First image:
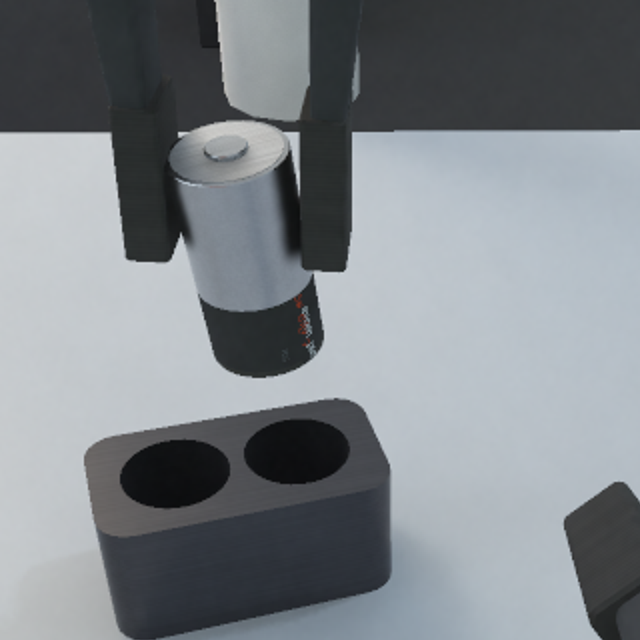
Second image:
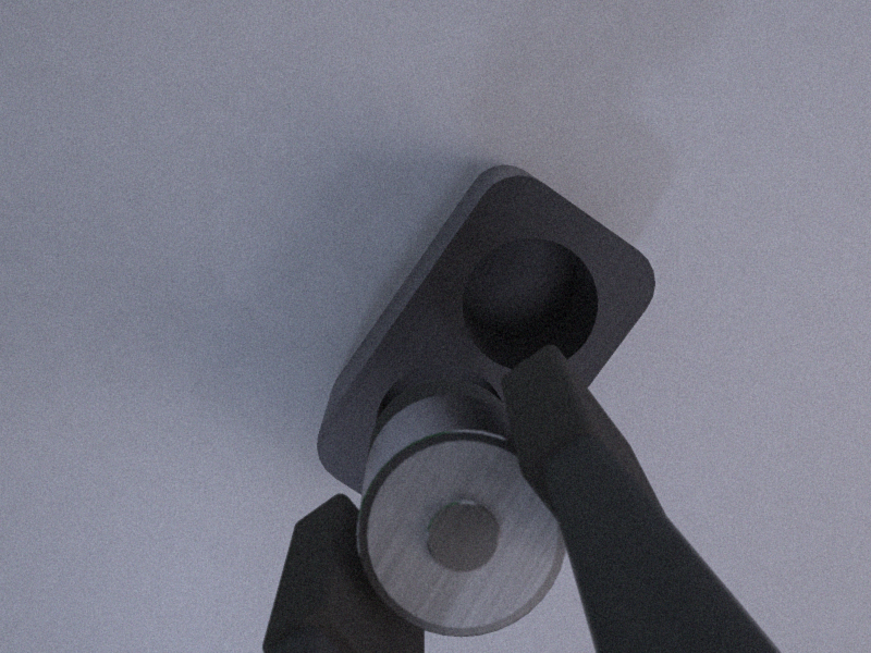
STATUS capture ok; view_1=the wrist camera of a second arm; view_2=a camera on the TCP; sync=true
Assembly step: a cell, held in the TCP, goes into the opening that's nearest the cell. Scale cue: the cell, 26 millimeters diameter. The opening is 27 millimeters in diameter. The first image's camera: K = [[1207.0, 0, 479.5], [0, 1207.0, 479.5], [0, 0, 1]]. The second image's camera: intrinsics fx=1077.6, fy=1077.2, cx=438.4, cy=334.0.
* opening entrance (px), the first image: (297, 450)
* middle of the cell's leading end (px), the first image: (268, 342)
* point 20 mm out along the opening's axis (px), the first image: (292, 387)
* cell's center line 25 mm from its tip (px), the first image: (249, 253)
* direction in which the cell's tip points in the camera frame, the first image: [0.05, 0.70, 0.71]
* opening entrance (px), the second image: (441, 428)
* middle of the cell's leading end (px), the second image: (445, 454)
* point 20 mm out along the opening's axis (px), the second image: (444, 460)
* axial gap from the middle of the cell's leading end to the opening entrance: 36.5 mm
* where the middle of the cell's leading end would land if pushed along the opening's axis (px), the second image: (441, 396)
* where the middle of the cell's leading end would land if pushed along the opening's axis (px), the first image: (279, 463)
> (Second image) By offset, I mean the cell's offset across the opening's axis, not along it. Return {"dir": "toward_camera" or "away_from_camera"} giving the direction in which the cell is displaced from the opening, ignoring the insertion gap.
{"dir": "toward_camera"}
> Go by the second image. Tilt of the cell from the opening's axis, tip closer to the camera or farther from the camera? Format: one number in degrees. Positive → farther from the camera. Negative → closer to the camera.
7
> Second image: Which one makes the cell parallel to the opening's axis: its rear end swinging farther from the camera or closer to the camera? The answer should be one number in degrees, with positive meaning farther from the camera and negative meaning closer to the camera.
7
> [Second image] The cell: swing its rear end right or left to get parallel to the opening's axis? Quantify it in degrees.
1 degree left
